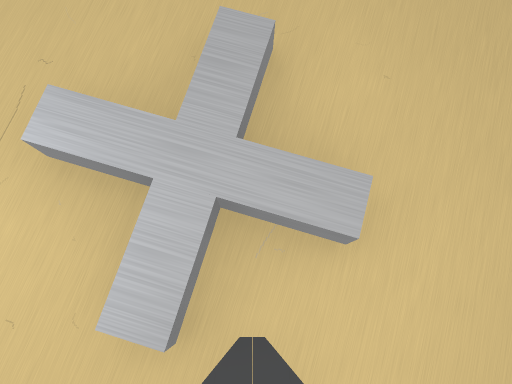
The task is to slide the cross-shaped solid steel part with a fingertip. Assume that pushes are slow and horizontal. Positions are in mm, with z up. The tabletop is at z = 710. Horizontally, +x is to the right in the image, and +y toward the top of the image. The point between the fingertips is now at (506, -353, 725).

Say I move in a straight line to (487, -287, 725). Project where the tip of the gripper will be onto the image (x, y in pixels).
(205, 179)

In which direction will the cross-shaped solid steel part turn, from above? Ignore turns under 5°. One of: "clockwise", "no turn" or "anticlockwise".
no turn
